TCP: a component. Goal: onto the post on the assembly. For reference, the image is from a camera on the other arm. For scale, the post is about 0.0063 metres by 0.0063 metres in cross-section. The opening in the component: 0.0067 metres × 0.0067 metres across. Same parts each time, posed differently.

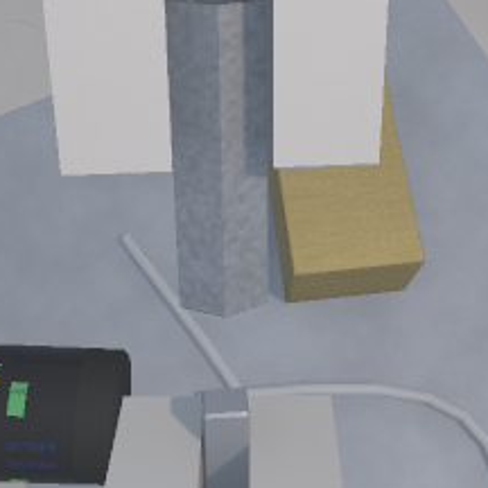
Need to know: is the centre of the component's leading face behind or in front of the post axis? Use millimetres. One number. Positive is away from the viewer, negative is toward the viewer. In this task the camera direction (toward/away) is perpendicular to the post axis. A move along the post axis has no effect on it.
0.0

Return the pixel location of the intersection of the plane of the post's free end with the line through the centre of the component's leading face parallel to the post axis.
[225, 400]

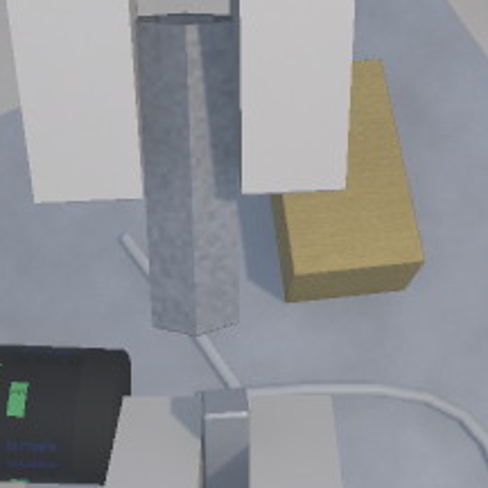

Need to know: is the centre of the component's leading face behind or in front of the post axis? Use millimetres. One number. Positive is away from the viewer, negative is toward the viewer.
0.0

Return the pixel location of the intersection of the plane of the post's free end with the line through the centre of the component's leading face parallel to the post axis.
[199, 401]
